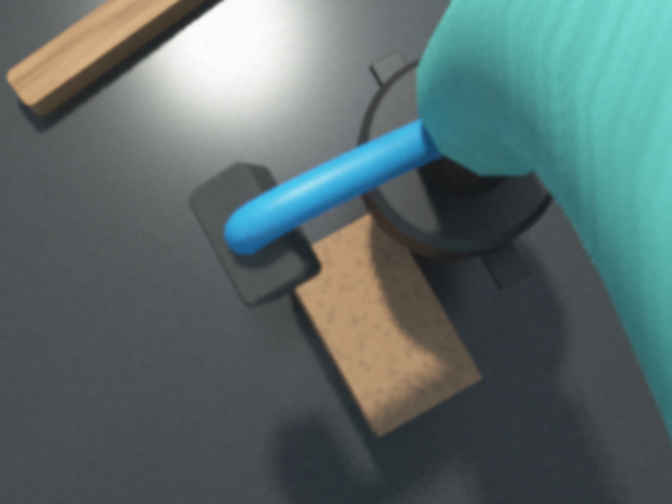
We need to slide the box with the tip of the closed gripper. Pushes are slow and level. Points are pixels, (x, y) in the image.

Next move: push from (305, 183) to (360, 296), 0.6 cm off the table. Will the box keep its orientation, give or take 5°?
Yes
